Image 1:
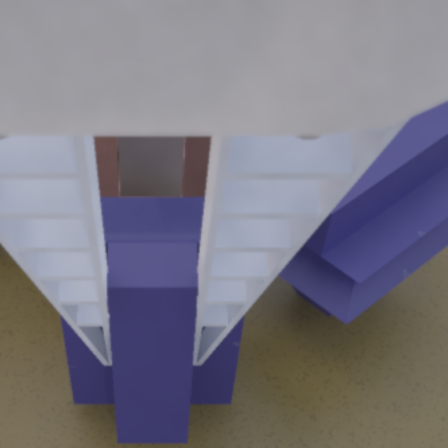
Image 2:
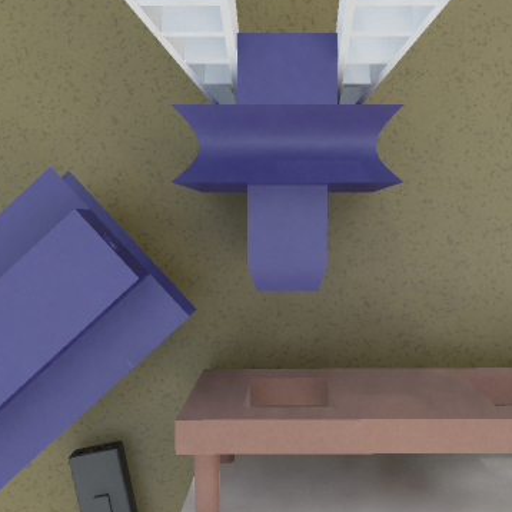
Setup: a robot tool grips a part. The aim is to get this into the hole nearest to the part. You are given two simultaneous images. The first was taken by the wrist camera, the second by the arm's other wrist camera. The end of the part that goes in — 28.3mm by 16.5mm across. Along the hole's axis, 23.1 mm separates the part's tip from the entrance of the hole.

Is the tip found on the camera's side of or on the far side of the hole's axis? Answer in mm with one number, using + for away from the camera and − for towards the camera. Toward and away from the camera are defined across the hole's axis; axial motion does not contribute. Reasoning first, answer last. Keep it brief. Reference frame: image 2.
Image 2: tip at (287, 286), hole at (289, 391)
Image 1: tip at (152, 231), hole at (151, 167)
Let g be the gap along the axis, d the offset away from image 2's camera, and s the offset to the right in image 2
s ≈ -0.3 mm
In image 2 it looks 23.3 mm out along the axis: 0.98 g + 0.21 d = 23.3
In image 1 it looks 16.3 mm out along the axis: 0.59 g + 0.8 d = 16.3
Solving: g = 23.1 mm, d = 3.4 mm
=> 3.4
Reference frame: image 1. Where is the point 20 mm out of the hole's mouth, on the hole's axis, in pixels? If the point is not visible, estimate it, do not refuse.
(151, 214)
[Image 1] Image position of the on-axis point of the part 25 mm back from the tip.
(152, 299)
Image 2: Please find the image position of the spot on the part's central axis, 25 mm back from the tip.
(287, 175)
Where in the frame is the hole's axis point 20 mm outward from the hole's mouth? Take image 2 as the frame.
(288, 302)
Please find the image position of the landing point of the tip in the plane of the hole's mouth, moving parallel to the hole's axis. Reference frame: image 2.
(287, 388)
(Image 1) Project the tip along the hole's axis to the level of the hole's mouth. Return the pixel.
(152, 176)
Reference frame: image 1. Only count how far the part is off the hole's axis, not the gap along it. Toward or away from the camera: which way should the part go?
Toward the camera
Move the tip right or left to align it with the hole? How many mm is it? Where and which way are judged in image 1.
0.3 mm left
